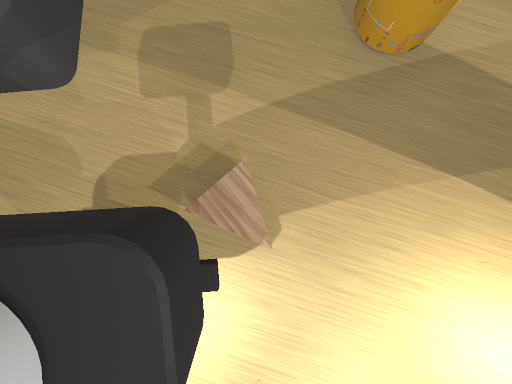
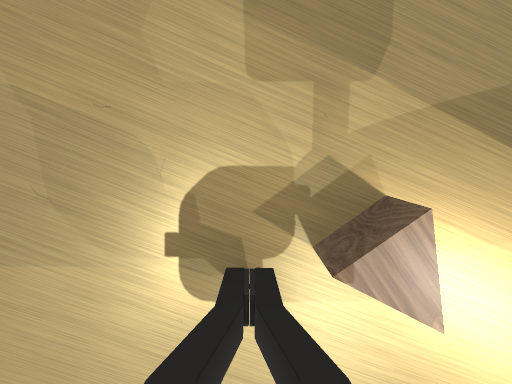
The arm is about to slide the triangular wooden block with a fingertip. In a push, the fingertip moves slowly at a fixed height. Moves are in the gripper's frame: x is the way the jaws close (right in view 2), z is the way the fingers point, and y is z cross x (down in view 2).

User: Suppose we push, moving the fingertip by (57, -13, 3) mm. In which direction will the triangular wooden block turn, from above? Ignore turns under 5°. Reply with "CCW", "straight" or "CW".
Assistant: CW

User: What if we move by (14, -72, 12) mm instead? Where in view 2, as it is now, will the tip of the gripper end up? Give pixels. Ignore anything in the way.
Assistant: (287, 119)
